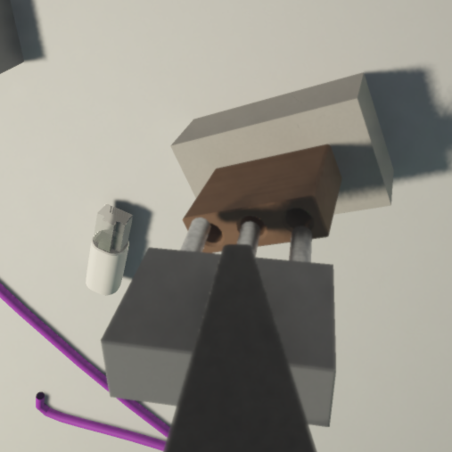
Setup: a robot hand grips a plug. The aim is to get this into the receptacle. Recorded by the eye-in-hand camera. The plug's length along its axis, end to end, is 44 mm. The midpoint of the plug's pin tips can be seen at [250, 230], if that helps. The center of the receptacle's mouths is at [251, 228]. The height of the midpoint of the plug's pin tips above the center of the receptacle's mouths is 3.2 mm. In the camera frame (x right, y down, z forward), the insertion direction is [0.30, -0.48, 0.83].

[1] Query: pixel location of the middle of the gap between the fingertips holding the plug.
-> [237, 292]
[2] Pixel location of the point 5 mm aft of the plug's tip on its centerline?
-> [247, 242]
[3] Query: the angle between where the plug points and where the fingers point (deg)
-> 9°
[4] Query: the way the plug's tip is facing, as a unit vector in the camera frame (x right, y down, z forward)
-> [0.16, -0.44, 0.89]
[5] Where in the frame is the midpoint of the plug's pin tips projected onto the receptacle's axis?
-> [248, 236]
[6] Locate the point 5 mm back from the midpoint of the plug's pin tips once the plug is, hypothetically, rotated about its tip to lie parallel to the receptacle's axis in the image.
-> [244, 243]
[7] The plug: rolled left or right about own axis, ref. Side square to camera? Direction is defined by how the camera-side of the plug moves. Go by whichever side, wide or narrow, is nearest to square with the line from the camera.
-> Left
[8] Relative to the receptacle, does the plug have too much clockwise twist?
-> Yes.
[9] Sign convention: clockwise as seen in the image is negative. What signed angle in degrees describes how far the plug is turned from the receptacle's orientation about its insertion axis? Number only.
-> -22
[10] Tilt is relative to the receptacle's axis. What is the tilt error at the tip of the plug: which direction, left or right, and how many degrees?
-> Left, 6°
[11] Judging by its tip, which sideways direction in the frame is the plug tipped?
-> Left
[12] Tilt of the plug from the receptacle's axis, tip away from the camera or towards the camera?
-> Away
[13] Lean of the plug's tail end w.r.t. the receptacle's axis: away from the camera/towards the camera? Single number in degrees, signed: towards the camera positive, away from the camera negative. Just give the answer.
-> 6
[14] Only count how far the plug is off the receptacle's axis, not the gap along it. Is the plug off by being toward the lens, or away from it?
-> Toward the lens, 2.0 mm.
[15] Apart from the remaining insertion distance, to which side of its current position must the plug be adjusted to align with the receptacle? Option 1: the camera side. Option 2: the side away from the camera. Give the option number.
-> 2
